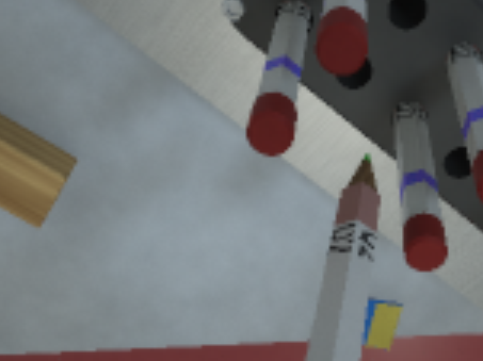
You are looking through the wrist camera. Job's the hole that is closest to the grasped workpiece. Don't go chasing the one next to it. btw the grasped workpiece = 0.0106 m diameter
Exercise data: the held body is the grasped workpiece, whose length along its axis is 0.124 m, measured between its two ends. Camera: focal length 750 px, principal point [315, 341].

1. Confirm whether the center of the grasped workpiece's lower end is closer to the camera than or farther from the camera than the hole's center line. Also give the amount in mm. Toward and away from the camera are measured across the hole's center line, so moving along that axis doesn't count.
1.5 mm farther
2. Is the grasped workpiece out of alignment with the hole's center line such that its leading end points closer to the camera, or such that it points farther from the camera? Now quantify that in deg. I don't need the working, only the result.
0.7 deg farther
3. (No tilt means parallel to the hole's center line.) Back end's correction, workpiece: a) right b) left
a
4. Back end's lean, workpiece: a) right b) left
b
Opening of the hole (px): [353, 71]
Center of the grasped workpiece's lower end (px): [367, 155]
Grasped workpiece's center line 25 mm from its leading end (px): [359, 203]
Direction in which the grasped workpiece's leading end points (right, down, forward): [0.13, -0.64, 0.76]
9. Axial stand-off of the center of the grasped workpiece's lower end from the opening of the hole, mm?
Hard to tell at this size: roughly 42 to 68 mm. A closer look would help.
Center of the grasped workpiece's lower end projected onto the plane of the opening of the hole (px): [366, 75]
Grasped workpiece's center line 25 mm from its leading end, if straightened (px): [368, 204]
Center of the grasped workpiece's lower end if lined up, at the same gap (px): [352, 150]
